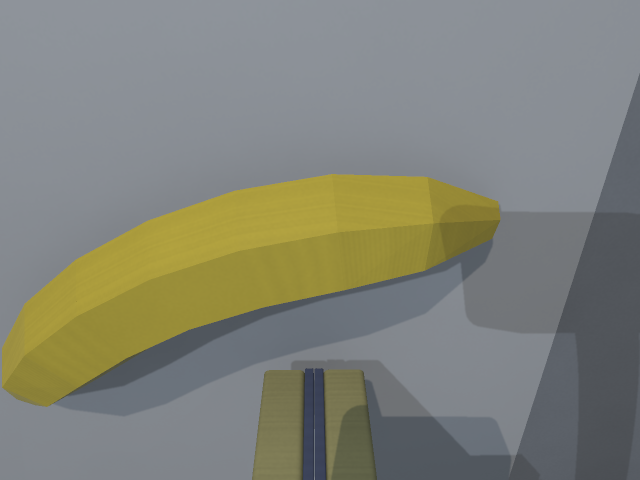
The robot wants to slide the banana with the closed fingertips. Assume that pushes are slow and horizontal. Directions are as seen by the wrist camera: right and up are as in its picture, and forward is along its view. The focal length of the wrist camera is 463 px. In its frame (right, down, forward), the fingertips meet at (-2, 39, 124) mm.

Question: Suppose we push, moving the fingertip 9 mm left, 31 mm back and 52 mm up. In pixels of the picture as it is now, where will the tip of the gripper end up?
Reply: (266, 175)

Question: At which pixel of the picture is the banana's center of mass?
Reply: (197, 284)

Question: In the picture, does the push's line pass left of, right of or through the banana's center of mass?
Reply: Right of it

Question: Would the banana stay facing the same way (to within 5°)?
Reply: No.
